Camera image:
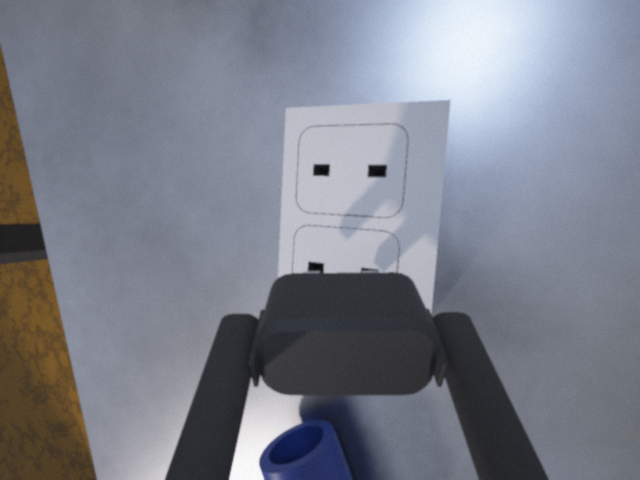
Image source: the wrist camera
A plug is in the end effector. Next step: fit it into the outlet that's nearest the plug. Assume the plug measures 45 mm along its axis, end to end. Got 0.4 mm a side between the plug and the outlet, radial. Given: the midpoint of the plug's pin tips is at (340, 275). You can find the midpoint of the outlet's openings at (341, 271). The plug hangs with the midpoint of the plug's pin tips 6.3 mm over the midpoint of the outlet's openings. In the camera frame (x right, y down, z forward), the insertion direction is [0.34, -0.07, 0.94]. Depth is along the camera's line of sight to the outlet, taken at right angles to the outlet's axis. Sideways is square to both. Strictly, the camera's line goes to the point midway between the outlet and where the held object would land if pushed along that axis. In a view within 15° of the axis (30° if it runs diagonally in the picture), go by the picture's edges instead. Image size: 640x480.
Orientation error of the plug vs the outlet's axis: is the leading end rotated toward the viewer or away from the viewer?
away

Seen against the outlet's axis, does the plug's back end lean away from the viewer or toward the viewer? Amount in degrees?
toward, 5°

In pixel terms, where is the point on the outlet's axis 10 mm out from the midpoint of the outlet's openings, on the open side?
(334, 275)

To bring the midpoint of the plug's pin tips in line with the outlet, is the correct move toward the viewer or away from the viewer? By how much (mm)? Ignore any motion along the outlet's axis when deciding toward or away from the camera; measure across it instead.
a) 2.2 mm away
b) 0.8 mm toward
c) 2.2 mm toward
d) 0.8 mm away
d

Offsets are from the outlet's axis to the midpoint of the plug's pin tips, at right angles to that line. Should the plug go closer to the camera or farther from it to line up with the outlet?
Farther

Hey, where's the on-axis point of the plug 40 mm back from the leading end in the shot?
(346, 350)

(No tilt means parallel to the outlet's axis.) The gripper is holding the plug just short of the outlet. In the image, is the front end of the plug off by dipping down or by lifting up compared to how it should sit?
up

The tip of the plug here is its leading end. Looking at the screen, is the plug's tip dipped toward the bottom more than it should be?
No

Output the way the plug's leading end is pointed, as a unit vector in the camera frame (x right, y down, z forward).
[0.02, -0.40, 0.92]

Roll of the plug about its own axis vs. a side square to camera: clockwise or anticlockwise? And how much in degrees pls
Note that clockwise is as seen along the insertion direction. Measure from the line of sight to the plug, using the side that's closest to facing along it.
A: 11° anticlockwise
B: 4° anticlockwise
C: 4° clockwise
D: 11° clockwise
C

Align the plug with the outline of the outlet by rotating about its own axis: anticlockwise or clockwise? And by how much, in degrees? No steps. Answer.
clockwise, 1°

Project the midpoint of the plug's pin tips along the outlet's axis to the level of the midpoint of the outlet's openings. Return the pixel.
(344, 272)

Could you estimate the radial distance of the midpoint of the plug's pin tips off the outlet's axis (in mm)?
1.3 mm
